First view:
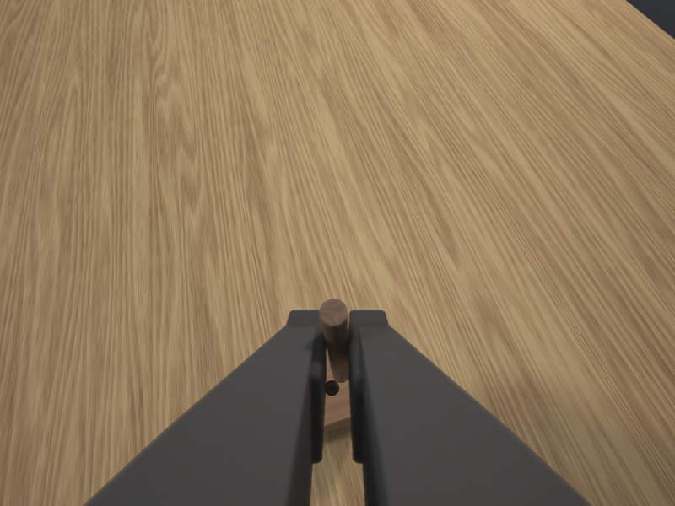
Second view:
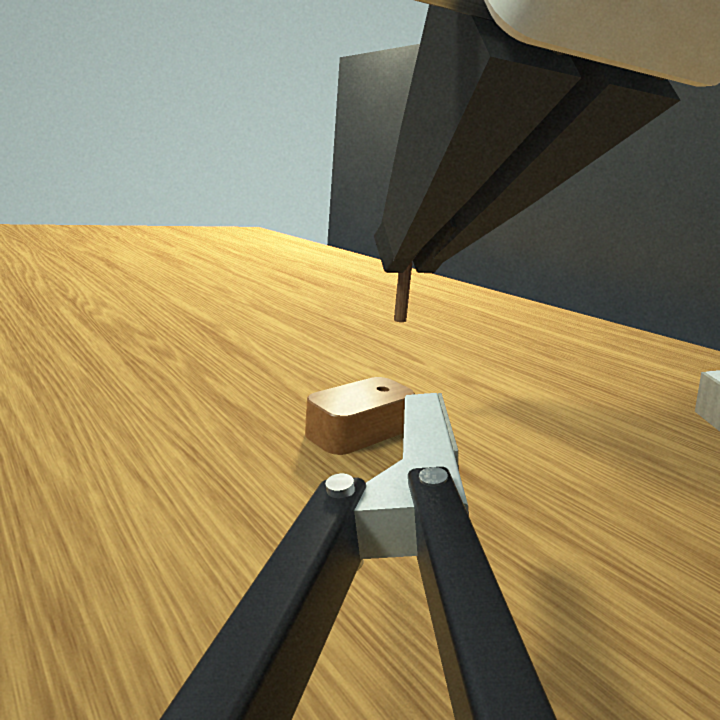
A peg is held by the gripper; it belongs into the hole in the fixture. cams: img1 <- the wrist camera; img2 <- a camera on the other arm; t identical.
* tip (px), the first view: (340, 374)
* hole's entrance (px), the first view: (331, 387)
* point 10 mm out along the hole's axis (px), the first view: (331, 382)
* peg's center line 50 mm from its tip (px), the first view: (334, 322)
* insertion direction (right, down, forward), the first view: [0.00, 0.51, 0.86]
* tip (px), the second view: (400, 320)
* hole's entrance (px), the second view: (382, 389)
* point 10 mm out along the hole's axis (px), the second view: (385, 368)
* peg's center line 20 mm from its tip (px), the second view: (404, 275)
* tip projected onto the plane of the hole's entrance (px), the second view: (391, 390)
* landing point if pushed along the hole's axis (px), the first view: (340, 393)
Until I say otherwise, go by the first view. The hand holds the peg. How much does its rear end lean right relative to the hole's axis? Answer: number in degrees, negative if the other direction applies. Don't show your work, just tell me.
-2
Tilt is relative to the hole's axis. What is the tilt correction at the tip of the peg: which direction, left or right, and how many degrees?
Left, 2°
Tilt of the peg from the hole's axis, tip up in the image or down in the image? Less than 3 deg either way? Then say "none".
none
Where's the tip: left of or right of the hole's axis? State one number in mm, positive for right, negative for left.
+3
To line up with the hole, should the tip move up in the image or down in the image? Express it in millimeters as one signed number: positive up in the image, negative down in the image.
+2
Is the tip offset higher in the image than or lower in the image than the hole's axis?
lower
